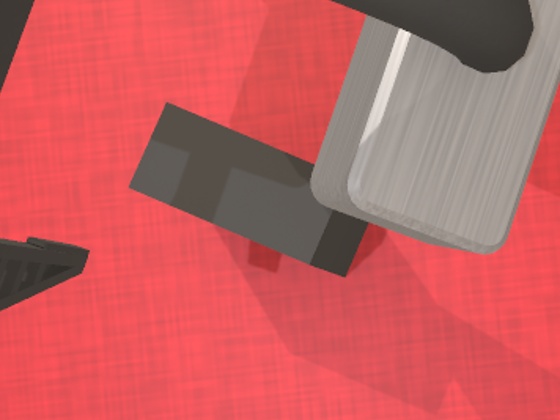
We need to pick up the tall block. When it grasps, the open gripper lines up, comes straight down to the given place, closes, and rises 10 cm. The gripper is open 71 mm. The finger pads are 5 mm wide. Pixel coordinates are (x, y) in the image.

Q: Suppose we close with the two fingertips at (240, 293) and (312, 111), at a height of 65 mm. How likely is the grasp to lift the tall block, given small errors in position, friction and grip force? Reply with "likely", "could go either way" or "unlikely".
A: likely
